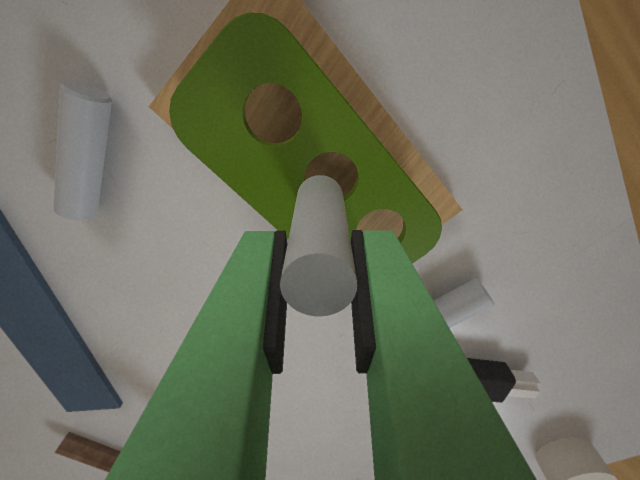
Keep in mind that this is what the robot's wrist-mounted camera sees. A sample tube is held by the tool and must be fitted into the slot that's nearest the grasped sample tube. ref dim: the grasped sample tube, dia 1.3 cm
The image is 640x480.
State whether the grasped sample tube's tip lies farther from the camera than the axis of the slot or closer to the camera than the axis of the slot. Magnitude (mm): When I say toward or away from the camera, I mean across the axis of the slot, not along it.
Farther, 4.8 mm
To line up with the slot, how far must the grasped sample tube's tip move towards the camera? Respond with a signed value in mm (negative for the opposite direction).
4.8
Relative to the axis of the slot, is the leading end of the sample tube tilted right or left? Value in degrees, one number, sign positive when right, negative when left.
1
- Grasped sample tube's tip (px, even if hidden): (320, 196)
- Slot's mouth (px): (331, 179)
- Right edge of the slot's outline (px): (358, 177)
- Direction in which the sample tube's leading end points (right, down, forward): [0.02, -0.47, 0.88]
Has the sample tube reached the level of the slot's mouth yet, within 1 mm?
Yes
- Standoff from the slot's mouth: 0.3 mm
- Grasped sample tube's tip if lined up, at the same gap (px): (331, 179)
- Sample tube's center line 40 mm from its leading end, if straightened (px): (321, 278)
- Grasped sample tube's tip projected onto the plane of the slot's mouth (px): (320, 196)
